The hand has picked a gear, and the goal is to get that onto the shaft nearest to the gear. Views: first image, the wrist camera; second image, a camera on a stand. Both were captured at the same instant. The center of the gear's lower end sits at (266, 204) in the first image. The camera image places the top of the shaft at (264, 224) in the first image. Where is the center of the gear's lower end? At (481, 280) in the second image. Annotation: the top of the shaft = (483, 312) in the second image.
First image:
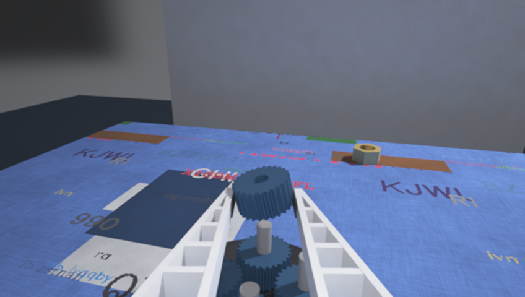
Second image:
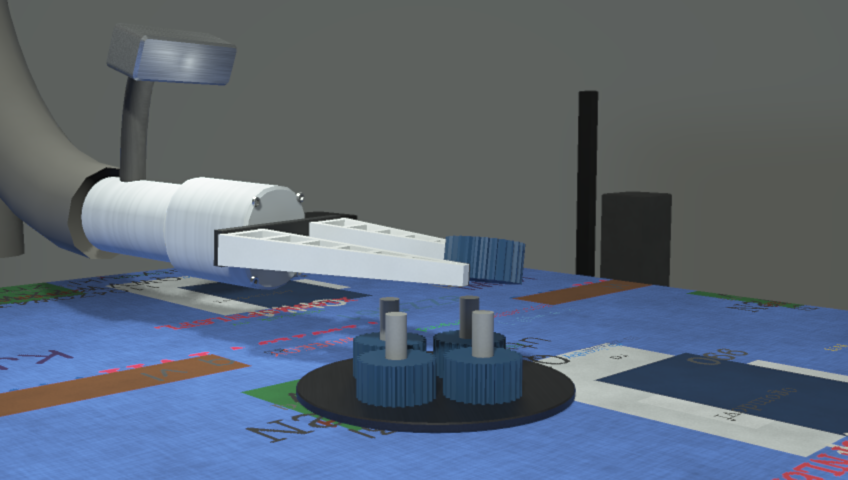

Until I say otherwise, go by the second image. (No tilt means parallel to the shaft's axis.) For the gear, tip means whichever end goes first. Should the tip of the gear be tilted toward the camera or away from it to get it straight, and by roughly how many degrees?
Away from the camera, 12°
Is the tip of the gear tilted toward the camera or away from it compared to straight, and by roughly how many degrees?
Toward the camera, 12°
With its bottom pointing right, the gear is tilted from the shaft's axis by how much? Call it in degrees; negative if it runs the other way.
-5
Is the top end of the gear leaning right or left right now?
Right
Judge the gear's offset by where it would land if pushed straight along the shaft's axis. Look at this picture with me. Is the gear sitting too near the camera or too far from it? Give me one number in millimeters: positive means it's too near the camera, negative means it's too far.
+1.2 mm
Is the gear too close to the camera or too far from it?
Too close
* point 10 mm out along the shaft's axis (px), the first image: (264, 210)
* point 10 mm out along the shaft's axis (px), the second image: (483, 289)
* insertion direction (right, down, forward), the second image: [0.00, 0.99, 0.11]
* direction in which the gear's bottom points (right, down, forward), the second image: [-0.10, 0.99, -0.08]
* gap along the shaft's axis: 14.4 mm
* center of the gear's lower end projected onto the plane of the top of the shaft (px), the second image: (481, 312)
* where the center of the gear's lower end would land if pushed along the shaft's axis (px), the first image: (266, 224)
